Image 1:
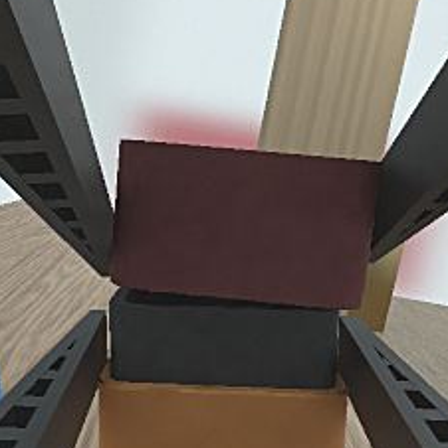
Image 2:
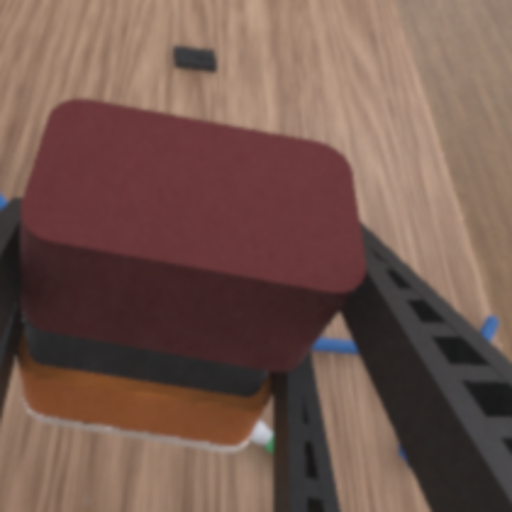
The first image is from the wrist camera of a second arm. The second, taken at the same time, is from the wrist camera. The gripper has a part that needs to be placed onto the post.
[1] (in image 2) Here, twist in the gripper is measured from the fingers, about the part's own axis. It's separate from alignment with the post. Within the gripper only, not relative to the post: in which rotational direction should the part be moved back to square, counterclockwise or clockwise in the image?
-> Counterclockwise

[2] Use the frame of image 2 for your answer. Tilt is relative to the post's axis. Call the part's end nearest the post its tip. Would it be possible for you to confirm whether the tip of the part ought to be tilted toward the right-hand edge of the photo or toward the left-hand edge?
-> It ought to be tilted toward the right-hand edge.

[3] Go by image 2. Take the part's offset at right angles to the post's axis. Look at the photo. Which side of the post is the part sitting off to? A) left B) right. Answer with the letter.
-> B
